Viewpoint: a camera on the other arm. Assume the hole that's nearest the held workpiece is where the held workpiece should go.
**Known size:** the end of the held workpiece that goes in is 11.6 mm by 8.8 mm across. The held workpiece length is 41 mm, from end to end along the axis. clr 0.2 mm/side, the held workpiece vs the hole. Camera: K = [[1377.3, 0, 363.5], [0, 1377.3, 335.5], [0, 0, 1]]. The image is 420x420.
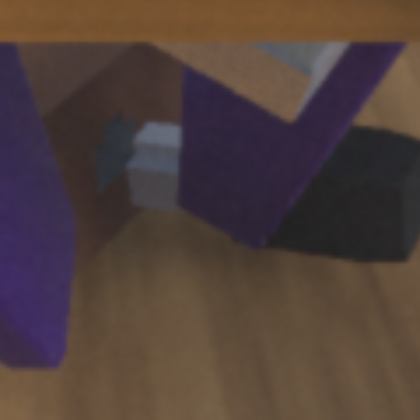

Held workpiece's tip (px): (145, 163)
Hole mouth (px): (116, 153)
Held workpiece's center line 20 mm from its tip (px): (274, 181)
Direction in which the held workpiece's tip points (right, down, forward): [-0.95, -0.16, 0.27]
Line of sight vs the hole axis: 63.1°
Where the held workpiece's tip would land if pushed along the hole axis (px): (114, 157)

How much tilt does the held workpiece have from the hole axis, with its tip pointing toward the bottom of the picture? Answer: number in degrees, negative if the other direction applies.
2.9

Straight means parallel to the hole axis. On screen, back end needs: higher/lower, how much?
Lower, 2.9°

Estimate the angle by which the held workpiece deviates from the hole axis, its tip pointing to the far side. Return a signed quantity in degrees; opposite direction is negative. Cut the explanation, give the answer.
0.2

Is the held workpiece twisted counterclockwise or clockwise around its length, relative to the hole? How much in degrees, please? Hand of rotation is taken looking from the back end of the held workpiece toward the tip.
6.2° counterclockwise
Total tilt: 2.9°
